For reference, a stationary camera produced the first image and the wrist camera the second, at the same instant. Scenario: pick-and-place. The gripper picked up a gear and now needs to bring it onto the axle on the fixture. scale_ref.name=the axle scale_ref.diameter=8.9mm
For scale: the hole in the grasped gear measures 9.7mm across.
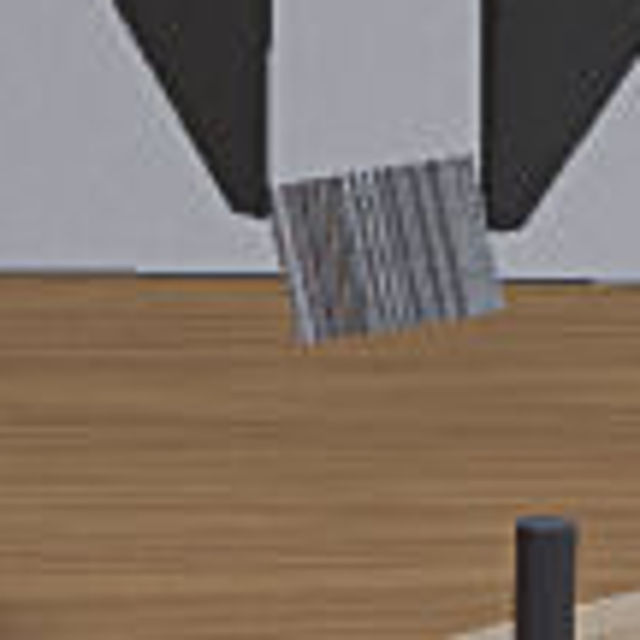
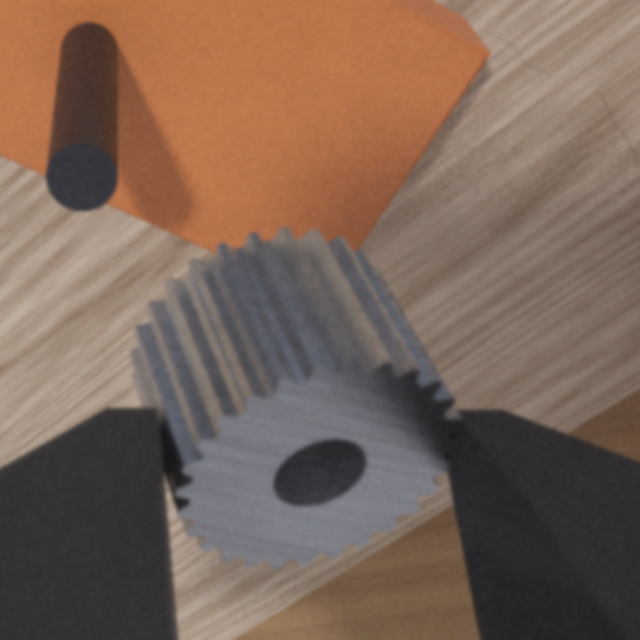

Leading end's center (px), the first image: (401,325)
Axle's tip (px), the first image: (547,522)
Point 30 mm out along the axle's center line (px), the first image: (553,309)
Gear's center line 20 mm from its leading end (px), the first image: (369,177)
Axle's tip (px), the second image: (81,178)
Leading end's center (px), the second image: (259,338)
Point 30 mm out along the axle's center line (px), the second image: (74,297)
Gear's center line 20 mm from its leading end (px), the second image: (317,468)
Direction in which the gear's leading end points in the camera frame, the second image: [-0.21, -0.72, 0.66]
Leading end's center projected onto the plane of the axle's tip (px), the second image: (240,235)
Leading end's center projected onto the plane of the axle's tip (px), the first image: (399,505)

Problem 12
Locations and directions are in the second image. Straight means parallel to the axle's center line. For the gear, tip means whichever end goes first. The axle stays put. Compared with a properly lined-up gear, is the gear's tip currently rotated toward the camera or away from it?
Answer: The tip is rotated 11° toward the camera.

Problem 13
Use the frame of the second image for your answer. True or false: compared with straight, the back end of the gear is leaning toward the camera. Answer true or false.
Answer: false

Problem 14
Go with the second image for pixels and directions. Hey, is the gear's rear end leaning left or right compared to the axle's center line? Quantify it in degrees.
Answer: Right, 11 degrees

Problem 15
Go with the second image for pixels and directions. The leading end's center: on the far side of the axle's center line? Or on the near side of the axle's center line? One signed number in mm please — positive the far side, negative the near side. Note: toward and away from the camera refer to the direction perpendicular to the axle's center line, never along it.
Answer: +9.3

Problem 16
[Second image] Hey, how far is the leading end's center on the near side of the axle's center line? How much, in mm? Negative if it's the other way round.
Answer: -9.3

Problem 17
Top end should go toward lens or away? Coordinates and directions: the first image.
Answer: toward

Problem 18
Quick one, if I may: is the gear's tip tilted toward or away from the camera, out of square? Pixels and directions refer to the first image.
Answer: Toward
